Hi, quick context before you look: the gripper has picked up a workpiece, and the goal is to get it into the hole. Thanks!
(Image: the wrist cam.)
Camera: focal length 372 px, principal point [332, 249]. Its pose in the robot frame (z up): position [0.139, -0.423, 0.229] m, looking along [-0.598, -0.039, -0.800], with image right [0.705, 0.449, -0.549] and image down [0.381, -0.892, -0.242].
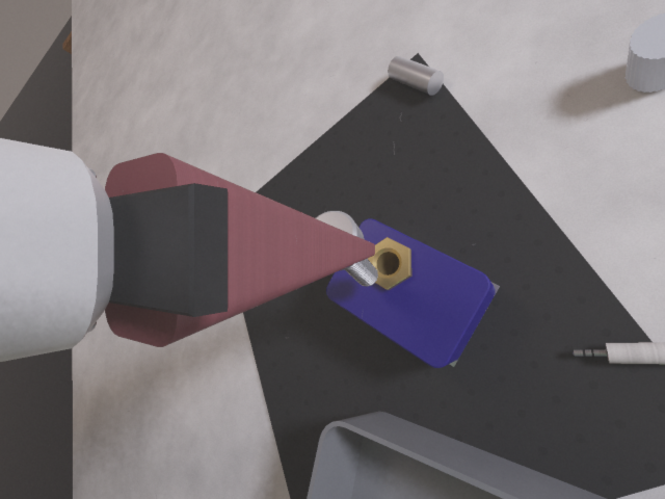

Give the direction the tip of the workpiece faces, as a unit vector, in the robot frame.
[-0.12, -0.19, -0.97]
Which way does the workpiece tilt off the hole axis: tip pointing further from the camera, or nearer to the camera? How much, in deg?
0°
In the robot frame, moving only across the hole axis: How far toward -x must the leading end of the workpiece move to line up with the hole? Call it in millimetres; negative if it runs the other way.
-2
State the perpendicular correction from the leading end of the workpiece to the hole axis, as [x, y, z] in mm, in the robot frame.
[1.8, 10.5, -0.2]
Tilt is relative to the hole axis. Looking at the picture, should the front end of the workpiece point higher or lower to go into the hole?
higher
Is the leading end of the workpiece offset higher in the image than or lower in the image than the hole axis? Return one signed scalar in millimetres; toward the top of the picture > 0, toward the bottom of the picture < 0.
-10
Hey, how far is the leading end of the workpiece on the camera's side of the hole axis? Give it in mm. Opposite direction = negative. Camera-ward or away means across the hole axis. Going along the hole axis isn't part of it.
-3
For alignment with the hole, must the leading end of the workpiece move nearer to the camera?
yes
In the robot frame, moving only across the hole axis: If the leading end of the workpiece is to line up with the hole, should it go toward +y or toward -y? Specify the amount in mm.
+y, 10 mm
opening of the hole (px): [386, 262]
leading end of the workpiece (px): [367, 275]
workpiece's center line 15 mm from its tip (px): [358, 266]
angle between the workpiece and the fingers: 24°
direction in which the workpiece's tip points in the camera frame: [0.36, 0.36, 0.86]
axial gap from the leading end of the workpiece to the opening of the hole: 12 mm
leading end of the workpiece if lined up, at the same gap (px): [379, 259]
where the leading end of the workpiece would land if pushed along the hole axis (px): [375, 278]
